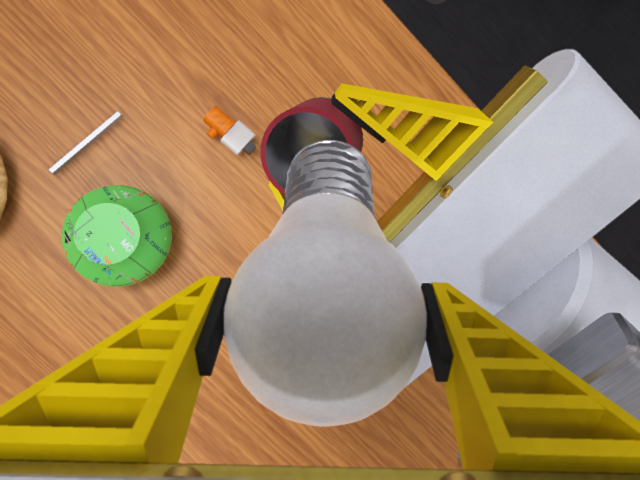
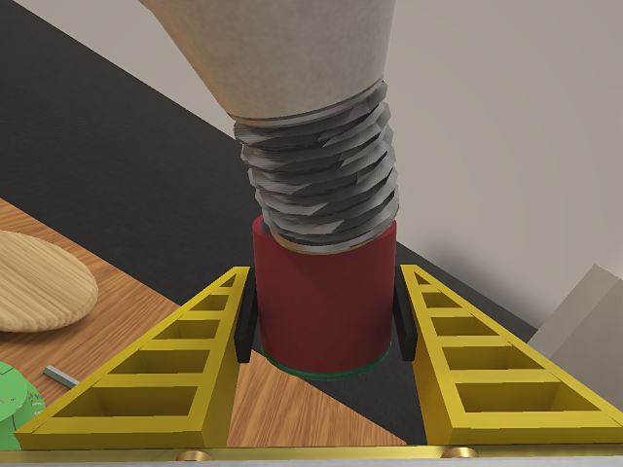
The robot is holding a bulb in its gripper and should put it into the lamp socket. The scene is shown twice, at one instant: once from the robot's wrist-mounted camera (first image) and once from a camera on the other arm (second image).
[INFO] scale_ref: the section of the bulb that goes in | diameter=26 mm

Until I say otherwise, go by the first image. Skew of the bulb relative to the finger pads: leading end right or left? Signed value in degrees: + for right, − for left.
0.0
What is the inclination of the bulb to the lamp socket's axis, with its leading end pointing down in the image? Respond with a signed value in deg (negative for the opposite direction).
-20.6
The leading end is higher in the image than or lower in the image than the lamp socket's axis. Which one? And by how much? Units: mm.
Lower, 4.1 mm
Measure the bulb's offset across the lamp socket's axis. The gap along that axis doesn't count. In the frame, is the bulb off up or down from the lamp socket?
down
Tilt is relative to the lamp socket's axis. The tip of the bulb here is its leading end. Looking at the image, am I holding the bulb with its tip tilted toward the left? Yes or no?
Yes
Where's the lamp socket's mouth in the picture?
(307, 156)
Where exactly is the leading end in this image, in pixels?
(329, 174)
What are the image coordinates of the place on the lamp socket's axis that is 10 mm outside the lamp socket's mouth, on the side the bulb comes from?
(300, 164)
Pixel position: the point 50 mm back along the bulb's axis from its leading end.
(326, 304)
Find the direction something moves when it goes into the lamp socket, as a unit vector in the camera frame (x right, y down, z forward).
[0.15, -0.39, 0.91]
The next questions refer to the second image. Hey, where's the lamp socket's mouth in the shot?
(324, 221)
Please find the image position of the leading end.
(333, 213)
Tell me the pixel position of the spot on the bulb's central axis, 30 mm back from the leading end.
(295, 53)
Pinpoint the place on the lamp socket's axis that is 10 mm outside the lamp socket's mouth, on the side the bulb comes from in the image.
(323, 175)
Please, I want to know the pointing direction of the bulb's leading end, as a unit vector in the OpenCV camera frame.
[0.20, 0.77, 0.61]
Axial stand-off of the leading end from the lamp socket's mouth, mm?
4.6 mm
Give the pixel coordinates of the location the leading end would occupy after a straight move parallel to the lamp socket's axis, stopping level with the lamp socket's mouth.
(333, 235)
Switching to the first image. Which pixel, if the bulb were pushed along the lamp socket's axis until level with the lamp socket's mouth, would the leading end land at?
(332, 170)
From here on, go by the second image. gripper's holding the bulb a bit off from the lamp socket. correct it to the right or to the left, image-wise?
to the left
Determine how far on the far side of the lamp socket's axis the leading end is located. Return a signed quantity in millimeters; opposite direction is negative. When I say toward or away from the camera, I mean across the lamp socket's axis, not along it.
-8.8
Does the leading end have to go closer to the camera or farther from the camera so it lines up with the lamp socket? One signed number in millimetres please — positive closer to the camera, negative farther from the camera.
-8.8
